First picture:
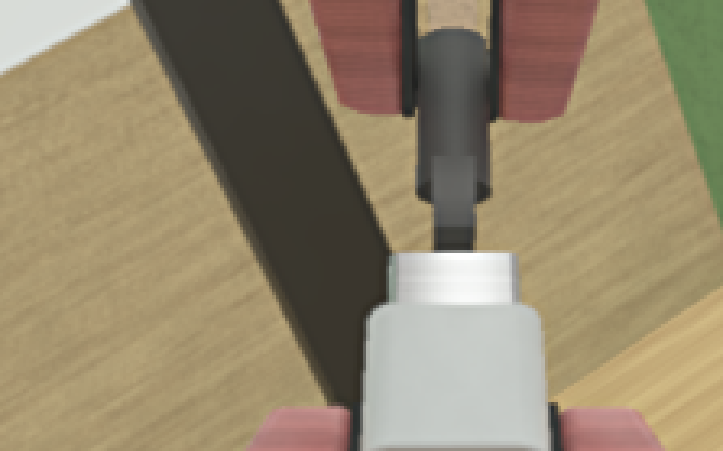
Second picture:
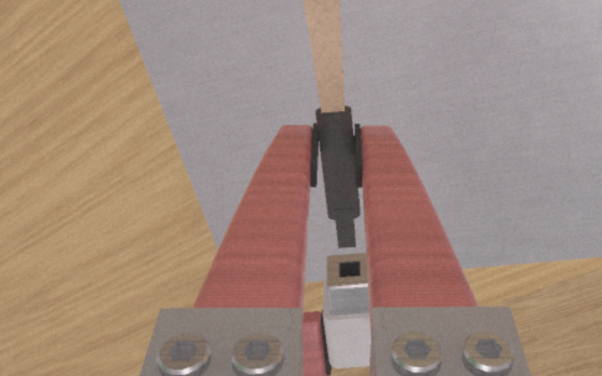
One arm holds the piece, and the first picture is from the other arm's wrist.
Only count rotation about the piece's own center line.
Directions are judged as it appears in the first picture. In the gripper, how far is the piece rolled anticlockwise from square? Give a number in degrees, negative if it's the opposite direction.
0
